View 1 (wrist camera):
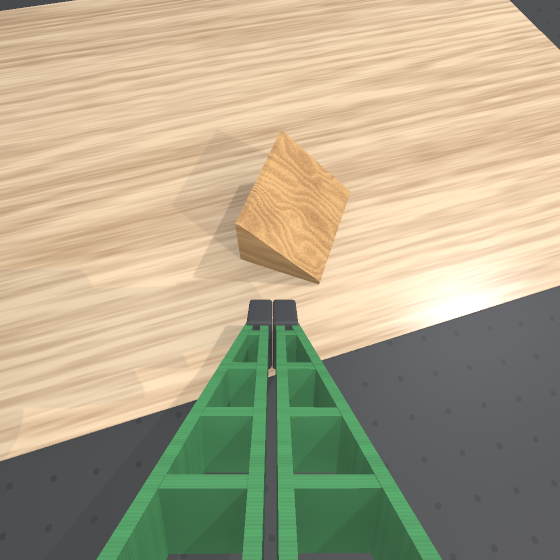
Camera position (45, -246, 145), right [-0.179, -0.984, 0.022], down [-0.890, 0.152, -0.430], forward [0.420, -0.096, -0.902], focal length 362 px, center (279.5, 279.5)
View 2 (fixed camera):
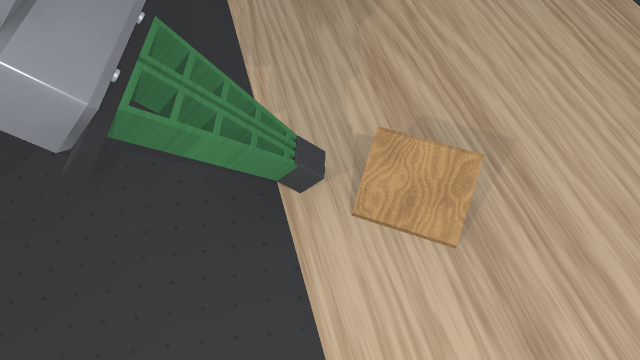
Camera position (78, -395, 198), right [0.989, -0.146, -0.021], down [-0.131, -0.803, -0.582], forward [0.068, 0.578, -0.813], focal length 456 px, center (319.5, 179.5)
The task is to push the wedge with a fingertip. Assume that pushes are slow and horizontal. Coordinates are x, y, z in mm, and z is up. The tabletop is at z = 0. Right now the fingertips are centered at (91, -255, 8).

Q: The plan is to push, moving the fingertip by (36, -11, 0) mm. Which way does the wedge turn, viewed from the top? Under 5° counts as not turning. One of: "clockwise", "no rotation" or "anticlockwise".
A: no rotation

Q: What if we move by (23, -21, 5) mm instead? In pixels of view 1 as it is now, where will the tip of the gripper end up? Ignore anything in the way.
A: (313, 257)

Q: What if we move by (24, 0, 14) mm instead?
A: (261, 250)
